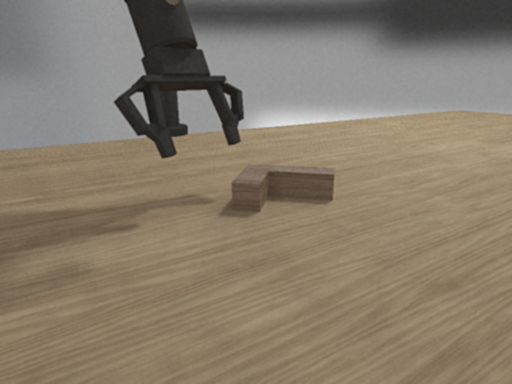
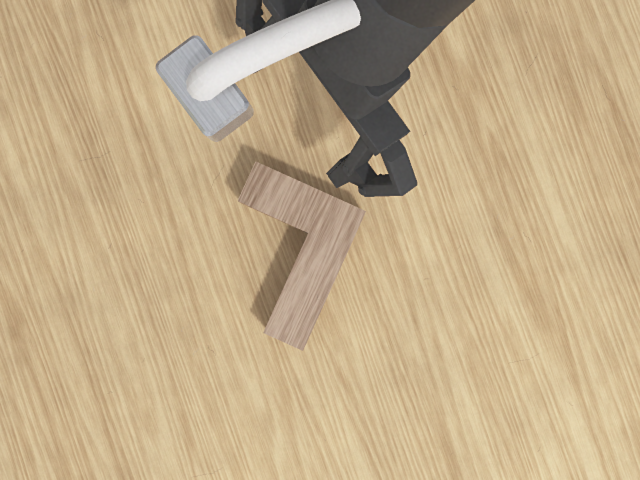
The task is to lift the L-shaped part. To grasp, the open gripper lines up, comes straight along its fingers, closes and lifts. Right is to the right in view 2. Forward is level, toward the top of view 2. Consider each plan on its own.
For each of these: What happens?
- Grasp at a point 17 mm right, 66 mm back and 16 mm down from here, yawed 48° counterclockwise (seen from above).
The fingers miss it, and close on air.
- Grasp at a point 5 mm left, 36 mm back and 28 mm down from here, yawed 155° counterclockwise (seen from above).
A finger hits the L-shaped part on the way in.
